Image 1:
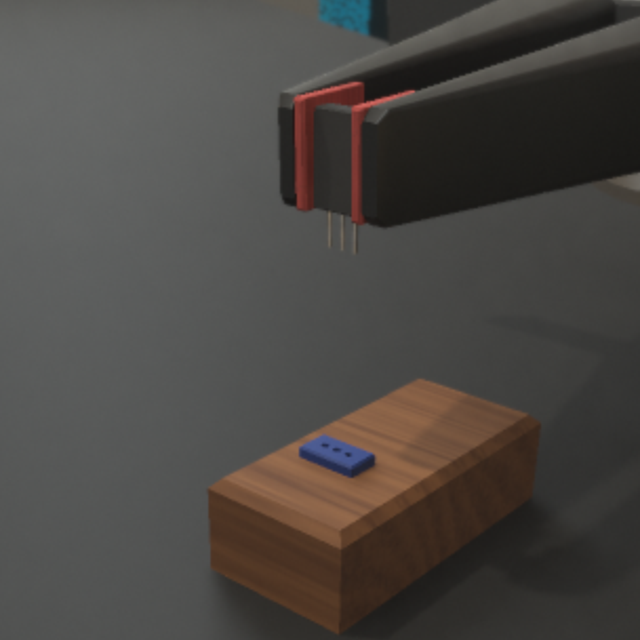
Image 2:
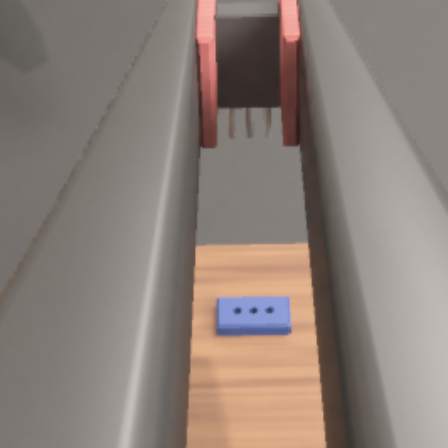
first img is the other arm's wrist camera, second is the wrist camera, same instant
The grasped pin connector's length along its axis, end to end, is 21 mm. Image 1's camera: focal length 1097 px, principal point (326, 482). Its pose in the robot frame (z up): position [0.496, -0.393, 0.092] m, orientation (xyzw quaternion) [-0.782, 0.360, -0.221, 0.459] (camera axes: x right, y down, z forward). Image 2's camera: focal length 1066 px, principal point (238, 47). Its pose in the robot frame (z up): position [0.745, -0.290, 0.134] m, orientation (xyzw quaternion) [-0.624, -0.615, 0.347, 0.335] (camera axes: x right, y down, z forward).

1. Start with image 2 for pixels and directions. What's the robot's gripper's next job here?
It's lined up and straight, so push it straight in.

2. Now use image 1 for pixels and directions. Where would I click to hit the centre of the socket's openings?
(337, 449)

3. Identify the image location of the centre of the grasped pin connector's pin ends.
(341, 249)

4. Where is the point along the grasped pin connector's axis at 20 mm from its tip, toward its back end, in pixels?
(344, 114)

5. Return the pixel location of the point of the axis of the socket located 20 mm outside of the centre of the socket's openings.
(339, 338)

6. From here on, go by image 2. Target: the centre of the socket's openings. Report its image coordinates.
(253, 310)

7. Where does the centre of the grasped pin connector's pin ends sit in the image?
(249, 136)

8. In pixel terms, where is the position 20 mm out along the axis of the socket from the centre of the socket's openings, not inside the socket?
(251, 214)

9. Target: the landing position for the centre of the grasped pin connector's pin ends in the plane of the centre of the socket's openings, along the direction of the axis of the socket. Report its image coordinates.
(253, 310)

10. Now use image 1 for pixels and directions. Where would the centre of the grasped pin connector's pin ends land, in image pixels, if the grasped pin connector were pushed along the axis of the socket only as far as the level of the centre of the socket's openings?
(337, 449)
